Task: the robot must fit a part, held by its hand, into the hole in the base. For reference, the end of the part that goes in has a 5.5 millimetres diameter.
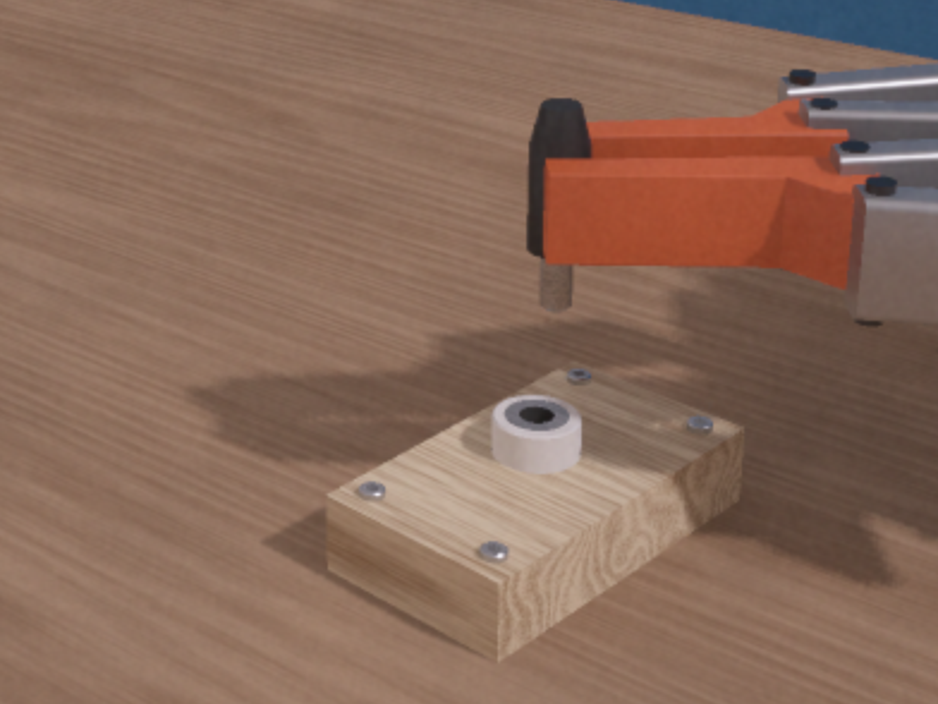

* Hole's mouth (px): (536, 415)
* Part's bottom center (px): (555, 307)
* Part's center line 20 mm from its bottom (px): (558, 198)
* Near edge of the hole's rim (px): (536, 423)
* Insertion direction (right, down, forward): [0.05, 0.94, 0.35]
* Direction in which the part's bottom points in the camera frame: [0.05, 0.94, 0.35]
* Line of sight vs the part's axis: 64°
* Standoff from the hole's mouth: 0.0208 m
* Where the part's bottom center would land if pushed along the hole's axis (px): (552, 415)
